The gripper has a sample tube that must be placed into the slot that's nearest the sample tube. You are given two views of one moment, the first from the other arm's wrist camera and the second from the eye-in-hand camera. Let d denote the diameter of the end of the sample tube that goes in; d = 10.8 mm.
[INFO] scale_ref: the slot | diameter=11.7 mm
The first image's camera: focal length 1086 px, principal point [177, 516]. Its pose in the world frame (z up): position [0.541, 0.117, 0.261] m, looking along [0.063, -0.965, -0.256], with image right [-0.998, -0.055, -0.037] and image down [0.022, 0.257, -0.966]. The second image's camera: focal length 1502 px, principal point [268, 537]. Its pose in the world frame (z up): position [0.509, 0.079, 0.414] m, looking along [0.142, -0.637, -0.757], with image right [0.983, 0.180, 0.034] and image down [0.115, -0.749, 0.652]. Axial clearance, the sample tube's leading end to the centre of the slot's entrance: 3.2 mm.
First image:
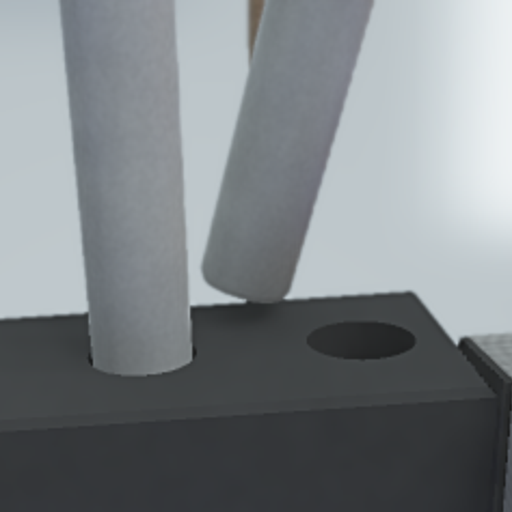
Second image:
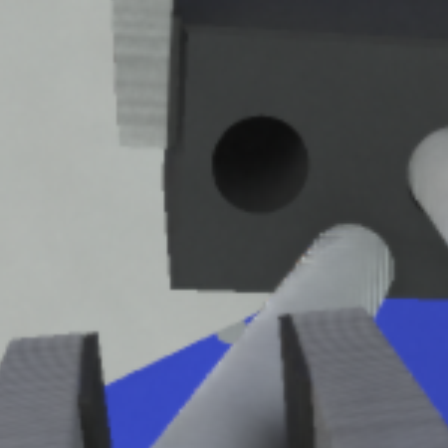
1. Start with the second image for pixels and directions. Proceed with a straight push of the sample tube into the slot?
No. Swing the sample tube's rear end 15° right and 3° down in the image, pivoting on its tip. Shift the sample tube 11 mm left and 12 mm up in the image. Then slide it straight in.
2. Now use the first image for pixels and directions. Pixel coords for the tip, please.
[243, 286]
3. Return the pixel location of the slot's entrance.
[360, 339]
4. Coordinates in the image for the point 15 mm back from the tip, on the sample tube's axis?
[278, 156]
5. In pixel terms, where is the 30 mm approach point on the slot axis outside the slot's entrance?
[371, 39]
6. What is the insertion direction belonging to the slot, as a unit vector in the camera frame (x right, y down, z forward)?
[0.05, 0.87, 0.50]
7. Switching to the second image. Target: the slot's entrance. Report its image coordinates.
[260, 165]
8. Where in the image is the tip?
[350, 267]
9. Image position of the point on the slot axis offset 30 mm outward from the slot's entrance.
[282, 228]
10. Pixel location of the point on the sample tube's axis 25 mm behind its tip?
[317, 318]
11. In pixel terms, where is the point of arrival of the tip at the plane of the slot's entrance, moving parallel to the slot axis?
[347, 259]
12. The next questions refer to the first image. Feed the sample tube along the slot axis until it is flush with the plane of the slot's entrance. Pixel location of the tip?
[244, 313]
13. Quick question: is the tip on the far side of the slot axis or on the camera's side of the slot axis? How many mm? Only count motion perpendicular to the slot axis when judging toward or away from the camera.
9 mm to the far side
